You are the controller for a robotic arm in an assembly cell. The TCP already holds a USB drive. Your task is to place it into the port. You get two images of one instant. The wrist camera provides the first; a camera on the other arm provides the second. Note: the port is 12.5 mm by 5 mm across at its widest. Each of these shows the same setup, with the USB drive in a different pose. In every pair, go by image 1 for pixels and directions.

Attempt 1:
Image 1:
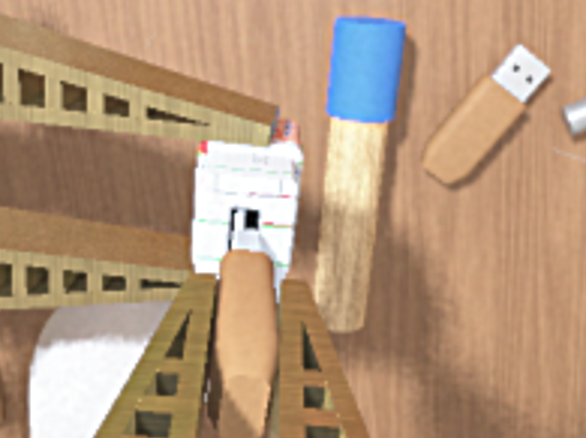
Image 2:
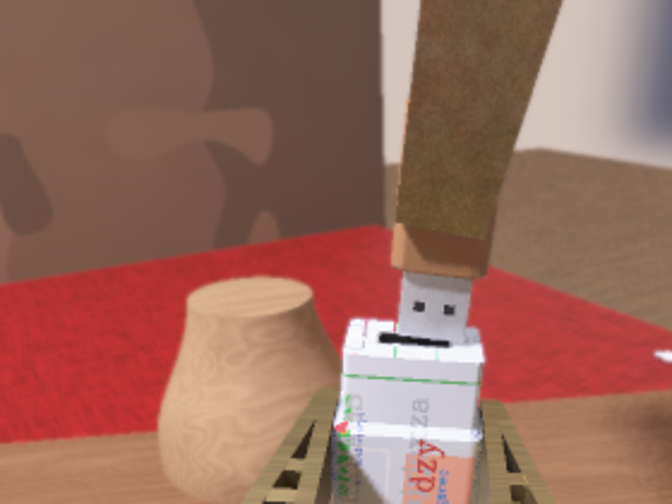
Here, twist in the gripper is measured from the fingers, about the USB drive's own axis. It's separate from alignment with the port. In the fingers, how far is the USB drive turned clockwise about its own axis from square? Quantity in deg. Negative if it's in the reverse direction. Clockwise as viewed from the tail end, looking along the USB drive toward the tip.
+3
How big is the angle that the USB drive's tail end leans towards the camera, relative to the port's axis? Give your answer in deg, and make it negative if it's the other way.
-2
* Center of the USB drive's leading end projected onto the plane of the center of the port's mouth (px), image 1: (242, 255)

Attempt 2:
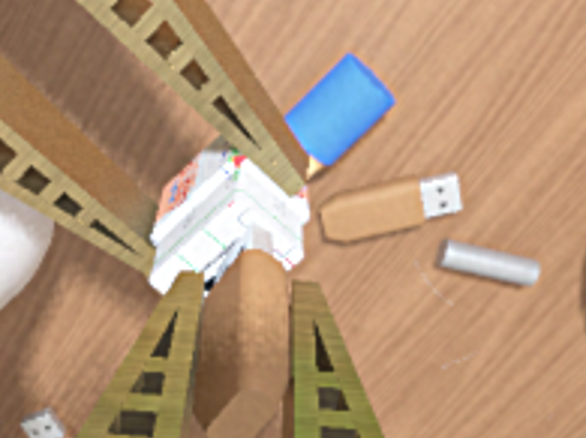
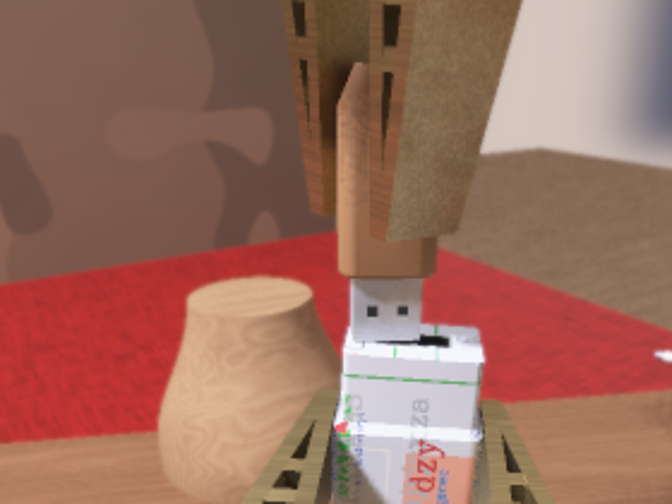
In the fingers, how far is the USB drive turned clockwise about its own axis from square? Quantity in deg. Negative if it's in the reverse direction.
+29
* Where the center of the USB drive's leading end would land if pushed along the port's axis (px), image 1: (244, 249)

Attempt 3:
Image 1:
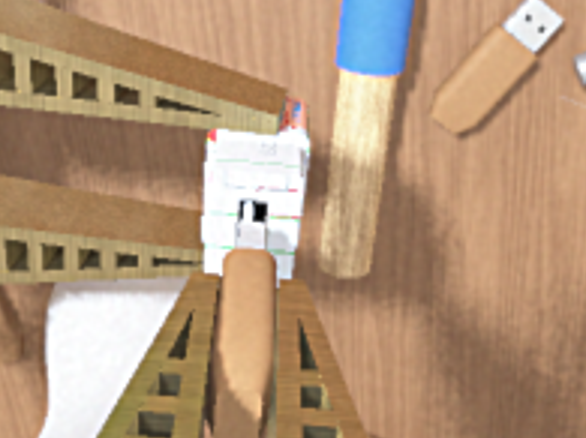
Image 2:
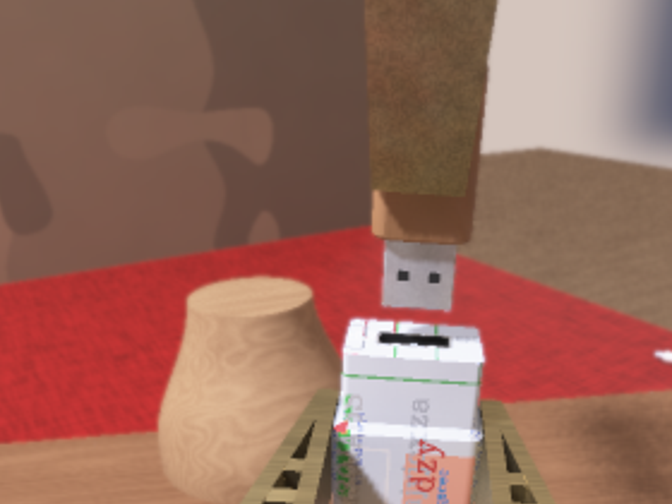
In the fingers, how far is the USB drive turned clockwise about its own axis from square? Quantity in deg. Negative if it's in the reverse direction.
0
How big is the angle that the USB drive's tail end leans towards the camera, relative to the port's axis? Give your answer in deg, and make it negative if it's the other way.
0
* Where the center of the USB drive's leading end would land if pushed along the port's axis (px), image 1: (251, 231)
